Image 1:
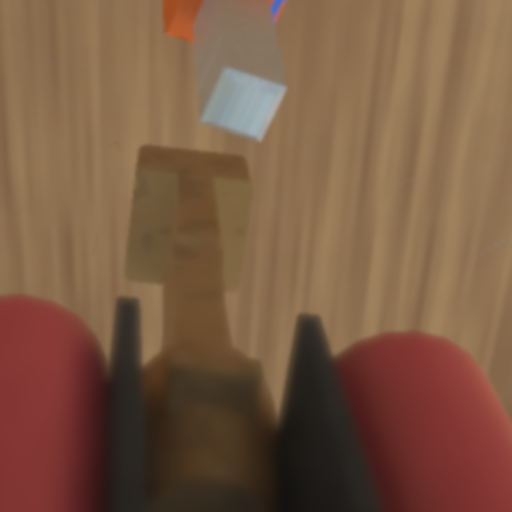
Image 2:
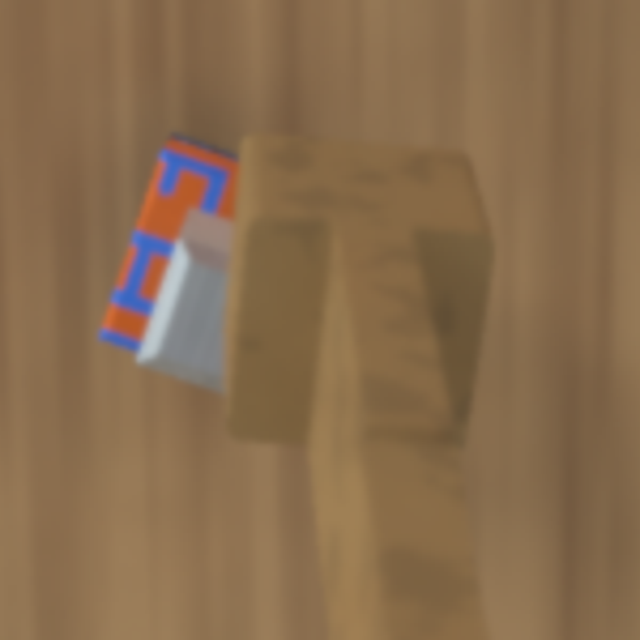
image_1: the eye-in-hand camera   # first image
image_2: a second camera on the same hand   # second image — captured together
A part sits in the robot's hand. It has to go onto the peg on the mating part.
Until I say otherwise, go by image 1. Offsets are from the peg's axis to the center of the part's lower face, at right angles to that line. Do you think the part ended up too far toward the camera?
No
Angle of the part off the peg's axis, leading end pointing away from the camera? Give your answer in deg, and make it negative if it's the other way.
18
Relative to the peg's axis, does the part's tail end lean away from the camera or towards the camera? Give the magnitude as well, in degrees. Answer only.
18 degrees towards
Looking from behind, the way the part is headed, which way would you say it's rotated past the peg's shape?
Counterclockwise.
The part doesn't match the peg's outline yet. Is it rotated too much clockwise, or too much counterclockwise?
It's rotated too much counterclockwise.
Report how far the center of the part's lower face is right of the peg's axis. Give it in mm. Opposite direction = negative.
-8.8
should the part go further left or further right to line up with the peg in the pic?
further right
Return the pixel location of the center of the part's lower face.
(186, 201)
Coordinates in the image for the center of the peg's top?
(243, 109)
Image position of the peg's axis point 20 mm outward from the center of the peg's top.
(253, 186)
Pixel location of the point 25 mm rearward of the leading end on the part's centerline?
(189, 260)
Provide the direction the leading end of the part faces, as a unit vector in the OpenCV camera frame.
[0.05, -0.28, 0.96]
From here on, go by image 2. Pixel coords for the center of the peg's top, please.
(220, 324)
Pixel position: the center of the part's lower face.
(344, 248)
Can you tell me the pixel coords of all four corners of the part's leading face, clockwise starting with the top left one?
(242, 129), (473, 149), (441, 359), (221, 342)
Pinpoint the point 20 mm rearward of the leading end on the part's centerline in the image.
(365, 385)
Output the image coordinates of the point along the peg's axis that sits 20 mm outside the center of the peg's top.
(216, 360)
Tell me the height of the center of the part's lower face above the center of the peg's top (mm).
13.9
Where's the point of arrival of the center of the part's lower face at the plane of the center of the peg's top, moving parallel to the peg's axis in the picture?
(336, 231)
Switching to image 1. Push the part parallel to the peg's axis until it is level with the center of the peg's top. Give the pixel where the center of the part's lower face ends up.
(184, 148)
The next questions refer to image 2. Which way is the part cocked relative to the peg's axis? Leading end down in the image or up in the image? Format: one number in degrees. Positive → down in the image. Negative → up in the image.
-18
